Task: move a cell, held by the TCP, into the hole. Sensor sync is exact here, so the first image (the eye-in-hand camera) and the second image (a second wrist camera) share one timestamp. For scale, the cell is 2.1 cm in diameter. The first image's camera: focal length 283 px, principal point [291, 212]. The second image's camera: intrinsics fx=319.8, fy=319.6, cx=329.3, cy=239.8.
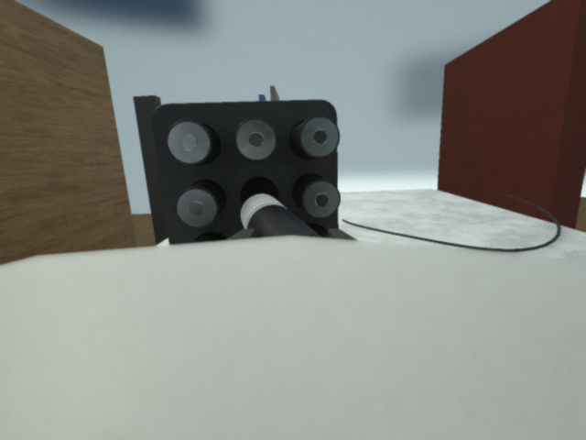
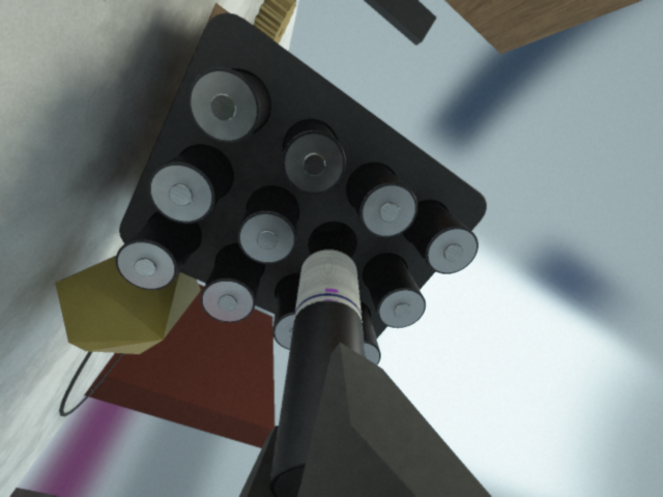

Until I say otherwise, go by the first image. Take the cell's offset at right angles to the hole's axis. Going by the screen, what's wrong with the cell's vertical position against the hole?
It's low
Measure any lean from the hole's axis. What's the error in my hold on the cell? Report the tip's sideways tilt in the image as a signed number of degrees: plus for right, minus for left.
-7.8°
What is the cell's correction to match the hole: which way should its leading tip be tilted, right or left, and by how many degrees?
Right, 7.8 degrees
